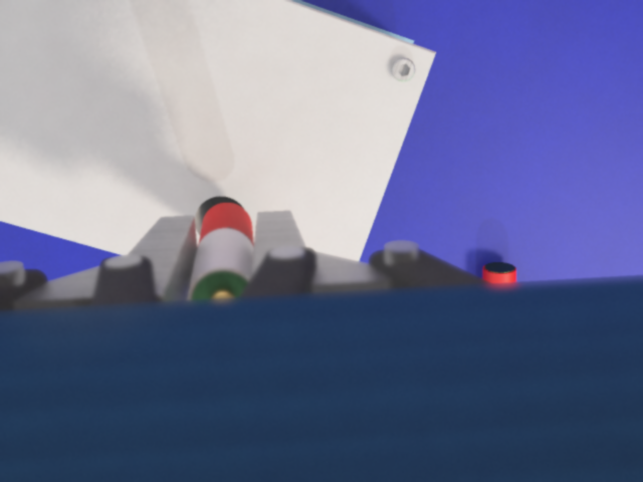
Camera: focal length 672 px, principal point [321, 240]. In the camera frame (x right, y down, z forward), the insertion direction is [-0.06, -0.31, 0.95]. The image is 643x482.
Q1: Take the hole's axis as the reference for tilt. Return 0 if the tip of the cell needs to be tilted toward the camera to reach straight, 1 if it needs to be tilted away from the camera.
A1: 0
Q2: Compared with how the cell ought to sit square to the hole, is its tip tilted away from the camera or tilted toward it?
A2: Away from the camera
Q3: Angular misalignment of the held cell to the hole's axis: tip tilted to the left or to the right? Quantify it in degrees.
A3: left, 2 deg
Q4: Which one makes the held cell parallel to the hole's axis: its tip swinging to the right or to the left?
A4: right
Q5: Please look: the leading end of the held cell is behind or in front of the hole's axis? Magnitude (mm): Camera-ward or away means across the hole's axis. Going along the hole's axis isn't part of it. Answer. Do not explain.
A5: in front, 1.5 mm
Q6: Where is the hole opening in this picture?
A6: [221, 221]
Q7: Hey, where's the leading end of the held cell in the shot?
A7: [227, 226]
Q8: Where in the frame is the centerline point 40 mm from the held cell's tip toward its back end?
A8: [223, 292]
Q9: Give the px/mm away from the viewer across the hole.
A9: 4.3
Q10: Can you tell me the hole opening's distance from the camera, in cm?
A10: 15.0 cm
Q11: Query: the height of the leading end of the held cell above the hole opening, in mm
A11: 6.9 mm
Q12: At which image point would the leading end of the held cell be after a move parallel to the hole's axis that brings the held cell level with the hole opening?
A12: [229, 217]
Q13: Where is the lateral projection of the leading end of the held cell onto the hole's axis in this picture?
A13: [219, 231]
